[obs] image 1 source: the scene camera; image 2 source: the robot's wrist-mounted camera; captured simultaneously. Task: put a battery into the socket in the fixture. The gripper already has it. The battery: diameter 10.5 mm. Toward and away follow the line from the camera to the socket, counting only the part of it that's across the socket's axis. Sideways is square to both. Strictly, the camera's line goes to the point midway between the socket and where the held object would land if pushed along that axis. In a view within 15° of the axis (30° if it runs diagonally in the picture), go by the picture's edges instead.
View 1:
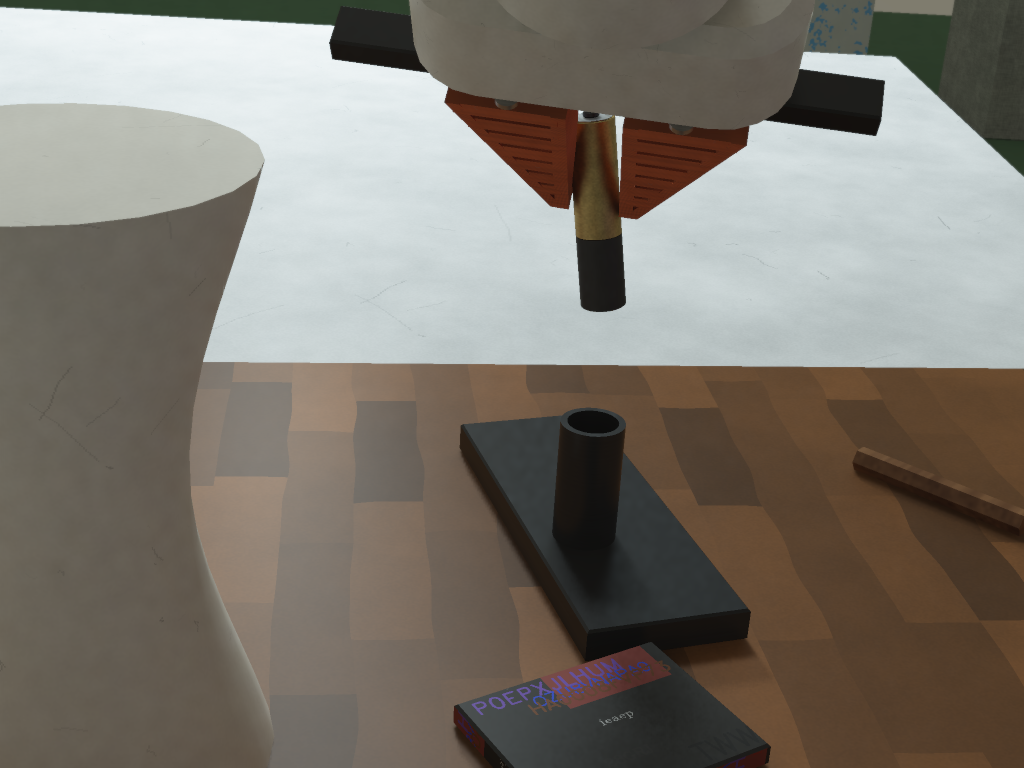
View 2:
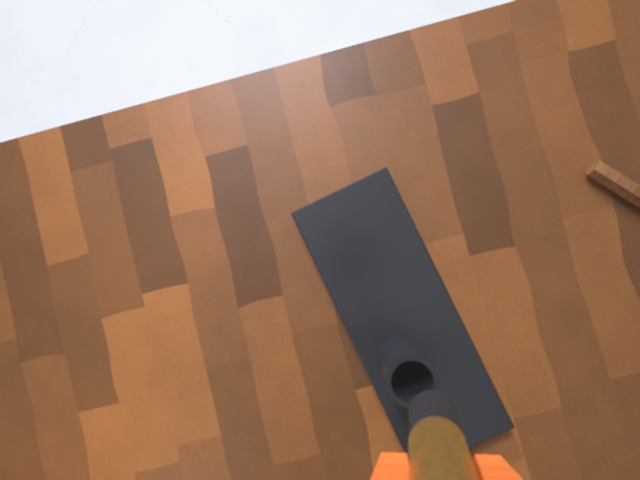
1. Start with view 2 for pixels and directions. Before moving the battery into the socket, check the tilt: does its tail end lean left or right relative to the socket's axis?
Left

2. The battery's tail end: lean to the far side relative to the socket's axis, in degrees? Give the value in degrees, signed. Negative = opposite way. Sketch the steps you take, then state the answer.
Tip at (432, 413)
20 mm back along its center line: (438, 452)
If it were straight, that would be at (454, 455)
The difference has a component of 9.7 px to the near side
At about 5.79 px/mm, that's 9.7 / 5.79 = 1.7 mm
Its tail end leans asin(1.7 / 20) = 5° that way, so its tip points to the far side
So: -5

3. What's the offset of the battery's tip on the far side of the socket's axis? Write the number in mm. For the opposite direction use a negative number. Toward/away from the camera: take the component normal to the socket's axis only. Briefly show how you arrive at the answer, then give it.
View 2: tip at (432, 413), socket at (412, 381)
View 1: tip at (603, 305), socket at (593, 421)
Let g be the gap along the axis, d the offset away from view 2's camera, and s the offset to the right in view 2
s ≈ 0.8 mm
In view 2 it looks 7.7 mm out along the axis: 0.31 g + 0.95 d - 0.01 s = 7.7
In view 1 it looks 27.1 mm out along the axis: 0.9 g - 0.4 d + 0.18 s = 27.1
Solving: g = 29.3 mm, d = -1.4 mm
So: -1.4

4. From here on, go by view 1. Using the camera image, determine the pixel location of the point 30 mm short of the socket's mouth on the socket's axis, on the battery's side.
(603, 304)

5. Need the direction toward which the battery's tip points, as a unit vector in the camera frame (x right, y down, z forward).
[0.08, 0.92, 0.38]

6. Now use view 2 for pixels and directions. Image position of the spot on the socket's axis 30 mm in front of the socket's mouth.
(433, 422)

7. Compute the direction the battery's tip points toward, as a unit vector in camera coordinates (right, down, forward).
[0.20, 0.05, 0.98]

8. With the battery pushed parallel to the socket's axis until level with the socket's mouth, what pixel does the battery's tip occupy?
(412, 375)

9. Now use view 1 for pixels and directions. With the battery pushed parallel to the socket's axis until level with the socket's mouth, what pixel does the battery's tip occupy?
(593, 418)

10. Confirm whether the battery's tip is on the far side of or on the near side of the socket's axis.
Far side

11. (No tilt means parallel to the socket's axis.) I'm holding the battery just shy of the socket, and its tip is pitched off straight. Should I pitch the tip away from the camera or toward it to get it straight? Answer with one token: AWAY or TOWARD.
AWAY

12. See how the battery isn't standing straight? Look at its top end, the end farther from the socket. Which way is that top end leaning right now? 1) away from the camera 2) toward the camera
1
